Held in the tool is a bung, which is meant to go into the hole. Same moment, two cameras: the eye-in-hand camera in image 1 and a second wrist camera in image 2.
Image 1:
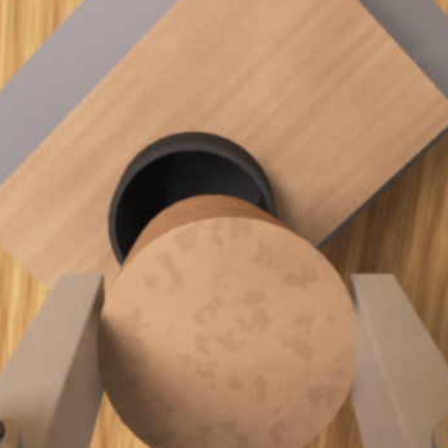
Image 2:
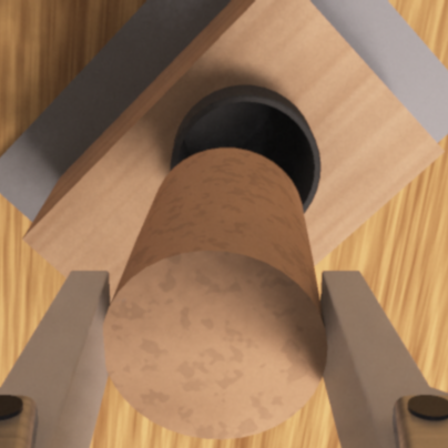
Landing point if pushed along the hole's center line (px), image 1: [215, 226]
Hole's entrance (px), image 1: [192, 227]
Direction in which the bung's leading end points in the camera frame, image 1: [-0.06, -0.21, 0.98]
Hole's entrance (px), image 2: [245, 171]
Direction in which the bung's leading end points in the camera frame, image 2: [0.06, -0.50, 0.86]
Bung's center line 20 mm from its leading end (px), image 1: [218, 304]
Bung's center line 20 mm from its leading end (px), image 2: [222, 269]
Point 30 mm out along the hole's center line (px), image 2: [250, 211]
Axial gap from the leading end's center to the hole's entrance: 34.7 mm
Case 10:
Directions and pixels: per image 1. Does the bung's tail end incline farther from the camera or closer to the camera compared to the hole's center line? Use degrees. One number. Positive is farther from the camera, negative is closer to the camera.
-7.3
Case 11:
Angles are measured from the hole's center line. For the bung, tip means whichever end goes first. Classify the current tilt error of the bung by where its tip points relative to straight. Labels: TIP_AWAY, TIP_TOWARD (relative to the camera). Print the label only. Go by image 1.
TIP_AWAY
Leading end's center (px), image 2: [227, 219]
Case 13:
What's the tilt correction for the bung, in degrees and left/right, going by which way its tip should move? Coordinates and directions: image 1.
2.7° right
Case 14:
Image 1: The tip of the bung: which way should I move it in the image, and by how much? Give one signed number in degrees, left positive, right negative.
-2.7°
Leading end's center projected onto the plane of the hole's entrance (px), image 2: [225, 171]
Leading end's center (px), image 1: [212, 279]
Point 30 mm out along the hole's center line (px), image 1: [187, 272]
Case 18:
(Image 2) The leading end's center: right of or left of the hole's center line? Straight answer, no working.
Left
